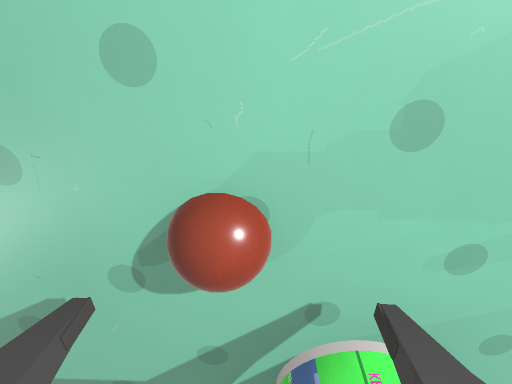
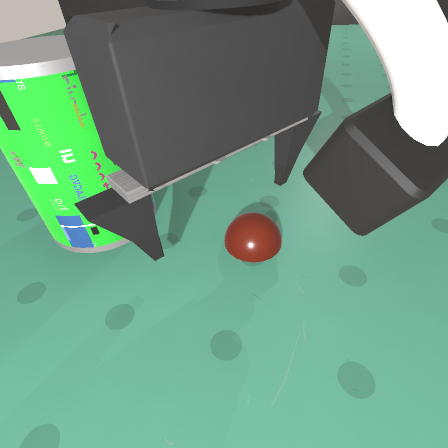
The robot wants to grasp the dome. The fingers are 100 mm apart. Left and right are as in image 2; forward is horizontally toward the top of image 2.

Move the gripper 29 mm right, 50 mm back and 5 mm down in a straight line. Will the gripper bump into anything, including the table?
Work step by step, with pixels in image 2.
Path of the gripper's tip: (226, 214) to (282, 280)
Height above the table: 13 mm to 8 mm
Nothing is in the way.
Answer: No
